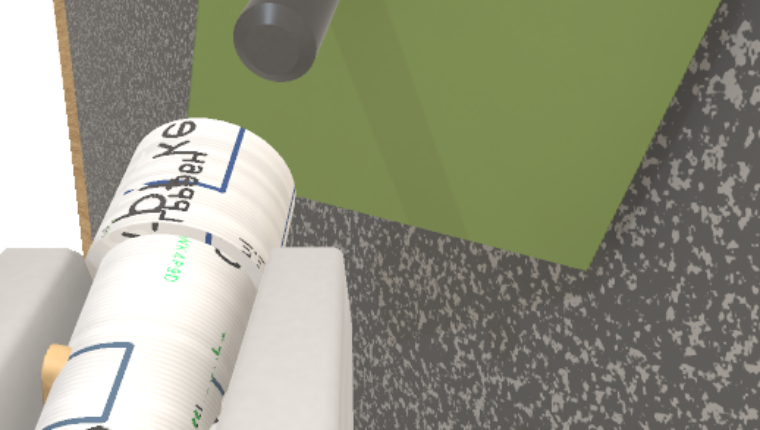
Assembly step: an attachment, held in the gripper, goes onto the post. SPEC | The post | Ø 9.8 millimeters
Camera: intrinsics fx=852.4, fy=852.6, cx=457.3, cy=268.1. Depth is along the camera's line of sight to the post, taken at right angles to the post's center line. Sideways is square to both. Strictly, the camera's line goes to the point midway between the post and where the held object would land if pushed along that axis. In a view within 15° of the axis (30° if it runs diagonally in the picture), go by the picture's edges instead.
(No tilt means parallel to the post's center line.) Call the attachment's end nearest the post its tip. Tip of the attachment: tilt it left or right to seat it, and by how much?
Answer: Right by 5°
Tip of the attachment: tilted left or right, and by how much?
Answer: Left by 5°
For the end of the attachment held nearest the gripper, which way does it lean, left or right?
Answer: right
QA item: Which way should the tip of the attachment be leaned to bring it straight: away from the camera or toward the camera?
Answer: The tip should be leaned 3° away from the camera.
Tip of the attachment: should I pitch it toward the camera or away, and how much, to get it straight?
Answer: Away, 3°
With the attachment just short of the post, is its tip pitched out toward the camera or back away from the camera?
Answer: Out toward the camera
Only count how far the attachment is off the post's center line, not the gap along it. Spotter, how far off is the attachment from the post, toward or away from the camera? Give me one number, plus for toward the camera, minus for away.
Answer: -6.4 mm
